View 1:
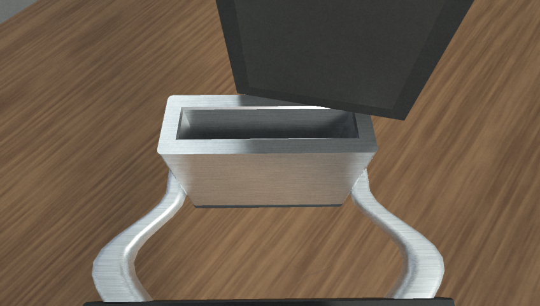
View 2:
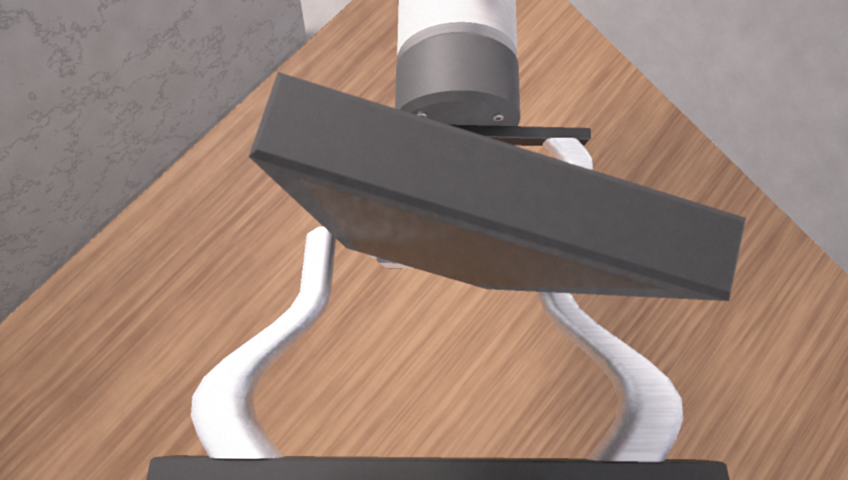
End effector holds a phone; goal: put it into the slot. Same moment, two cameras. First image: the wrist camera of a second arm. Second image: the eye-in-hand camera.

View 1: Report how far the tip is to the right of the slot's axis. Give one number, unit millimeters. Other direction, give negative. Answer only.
15.6

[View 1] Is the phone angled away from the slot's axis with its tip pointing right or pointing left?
Right

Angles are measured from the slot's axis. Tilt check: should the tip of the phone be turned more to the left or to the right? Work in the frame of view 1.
left

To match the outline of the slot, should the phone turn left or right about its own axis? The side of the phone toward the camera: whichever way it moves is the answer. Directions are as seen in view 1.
Right

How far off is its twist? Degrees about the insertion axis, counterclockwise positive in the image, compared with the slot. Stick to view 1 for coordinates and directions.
-15

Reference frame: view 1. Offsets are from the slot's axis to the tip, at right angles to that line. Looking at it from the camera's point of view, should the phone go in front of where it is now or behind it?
front

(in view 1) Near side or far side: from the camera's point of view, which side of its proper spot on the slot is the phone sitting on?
Far side

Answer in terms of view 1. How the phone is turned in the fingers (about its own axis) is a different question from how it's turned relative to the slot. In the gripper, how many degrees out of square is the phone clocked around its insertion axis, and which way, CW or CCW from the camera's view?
16° CW
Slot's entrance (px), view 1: (267, 122)
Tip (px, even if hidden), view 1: (318, 96)
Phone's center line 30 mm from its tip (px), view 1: (329, 13)
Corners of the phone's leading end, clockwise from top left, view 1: (247, 76), (401, 99), (400, 119), (240, 93)
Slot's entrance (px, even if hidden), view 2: (465, 234)
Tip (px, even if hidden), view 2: (420, 256)
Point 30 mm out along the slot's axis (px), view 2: (476, 223)
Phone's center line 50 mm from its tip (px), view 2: (435, 245)
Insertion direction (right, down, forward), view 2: [-0.02, 0.10, 0.99]
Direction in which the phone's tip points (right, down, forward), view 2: [-0.09, 0.10, 0.99]
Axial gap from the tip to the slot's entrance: 1.8 mm
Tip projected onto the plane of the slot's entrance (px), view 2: (420, 256)
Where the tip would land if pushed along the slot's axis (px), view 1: (318, 100)

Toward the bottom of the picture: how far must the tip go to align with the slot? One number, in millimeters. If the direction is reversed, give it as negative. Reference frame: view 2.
-8.7

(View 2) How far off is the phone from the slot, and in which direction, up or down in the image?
8.7 mm down
